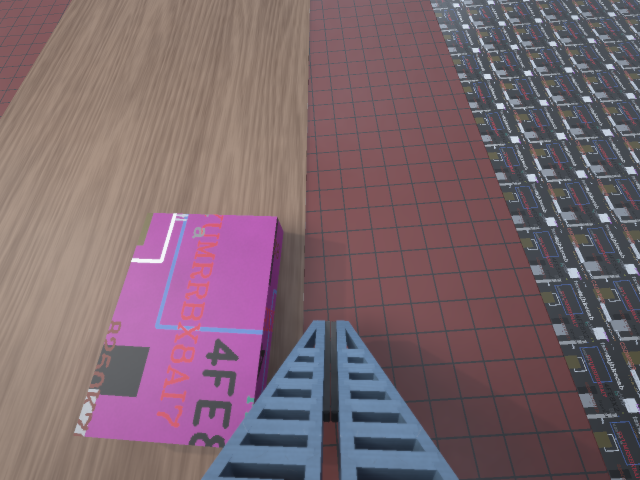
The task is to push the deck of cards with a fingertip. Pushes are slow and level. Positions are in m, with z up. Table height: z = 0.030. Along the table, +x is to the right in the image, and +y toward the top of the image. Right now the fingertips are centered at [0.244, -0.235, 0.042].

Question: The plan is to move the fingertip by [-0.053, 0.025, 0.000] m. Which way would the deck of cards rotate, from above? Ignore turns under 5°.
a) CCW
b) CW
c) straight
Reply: a

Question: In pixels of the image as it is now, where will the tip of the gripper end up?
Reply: [213, 267]

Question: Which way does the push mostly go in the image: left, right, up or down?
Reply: left

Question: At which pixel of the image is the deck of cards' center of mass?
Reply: [199, 313]

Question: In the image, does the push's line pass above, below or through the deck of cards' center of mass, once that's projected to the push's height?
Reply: Above it
